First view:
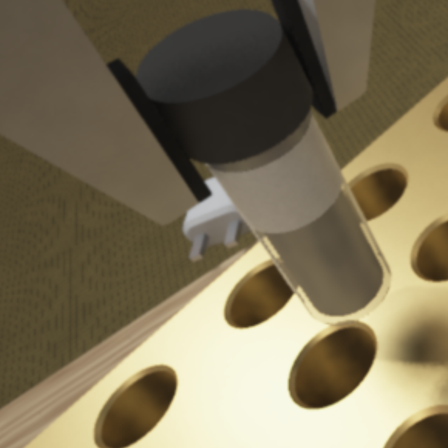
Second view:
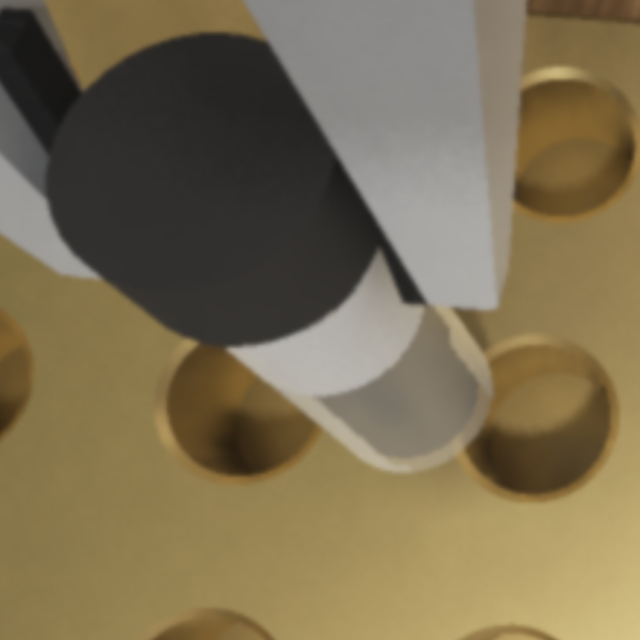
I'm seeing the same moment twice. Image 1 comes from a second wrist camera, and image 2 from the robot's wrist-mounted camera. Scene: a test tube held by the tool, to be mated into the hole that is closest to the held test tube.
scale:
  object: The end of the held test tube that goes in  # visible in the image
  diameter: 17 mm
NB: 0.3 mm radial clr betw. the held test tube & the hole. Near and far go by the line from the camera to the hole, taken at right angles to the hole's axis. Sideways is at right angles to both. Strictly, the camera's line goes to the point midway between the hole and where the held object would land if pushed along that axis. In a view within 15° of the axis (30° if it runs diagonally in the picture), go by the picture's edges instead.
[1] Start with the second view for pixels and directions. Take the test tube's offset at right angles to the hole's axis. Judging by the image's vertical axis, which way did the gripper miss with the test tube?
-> Up
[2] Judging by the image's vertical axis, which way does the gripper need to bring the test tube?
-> Down
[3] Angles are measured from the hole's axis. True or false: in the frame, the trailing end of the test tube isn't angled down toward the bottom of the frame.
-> True
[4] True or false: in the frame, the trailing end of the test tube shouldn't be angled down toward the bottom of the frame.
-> False
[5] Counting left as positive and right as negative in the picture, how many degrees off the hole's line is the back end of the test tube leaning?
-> 5°
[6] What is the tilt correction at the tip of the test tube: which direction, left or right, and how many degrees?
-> Left, 5°
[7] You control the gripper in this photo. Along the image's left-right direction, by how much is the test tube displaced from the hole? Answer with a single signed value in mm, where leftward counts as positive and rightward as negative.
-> +11.5 mm
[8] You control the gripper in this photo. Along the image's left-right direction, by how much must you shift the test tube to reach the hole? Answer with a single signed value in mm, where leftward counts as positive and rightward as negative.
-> -11.5 mm
